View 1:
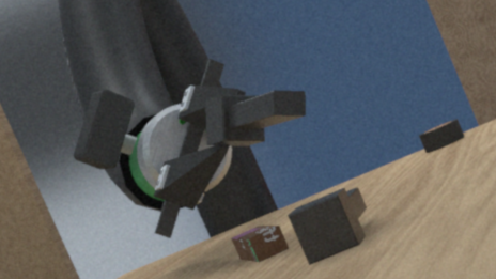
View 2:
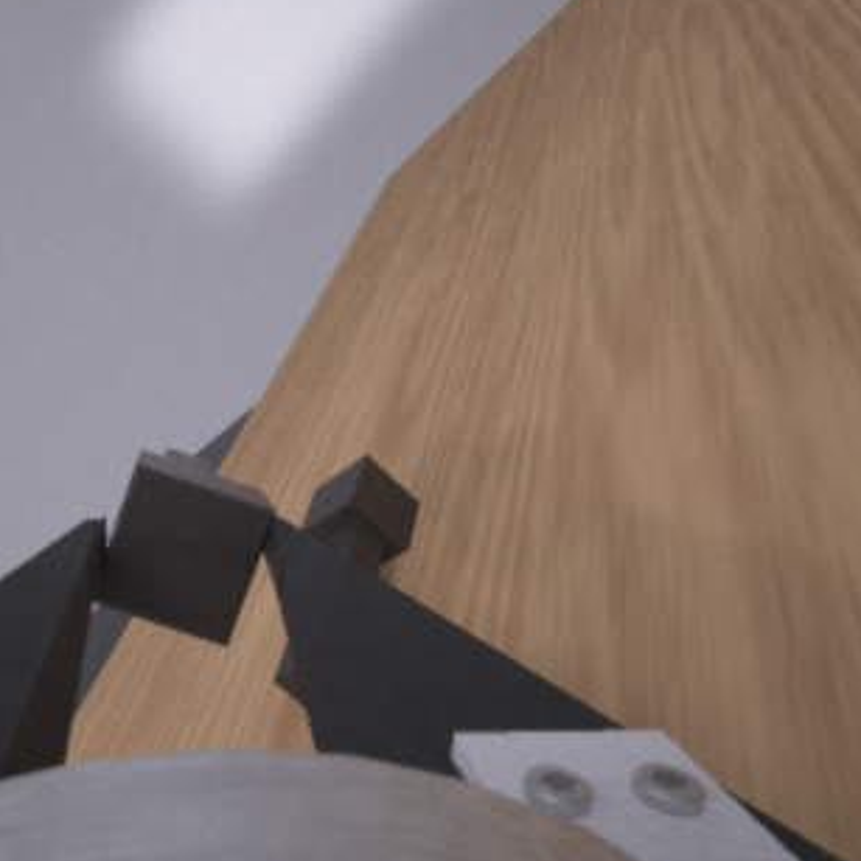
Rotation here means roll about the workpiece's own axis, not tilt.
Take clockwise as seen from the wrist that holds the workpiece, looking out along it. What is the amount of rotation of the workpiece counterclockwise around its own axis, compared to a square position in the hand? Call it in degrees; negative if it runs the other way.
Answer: -19.9

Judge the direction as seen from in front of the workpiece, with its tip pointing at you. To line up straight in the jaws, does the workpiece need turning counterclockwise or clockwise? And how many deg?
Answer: clockwise, 19.9°
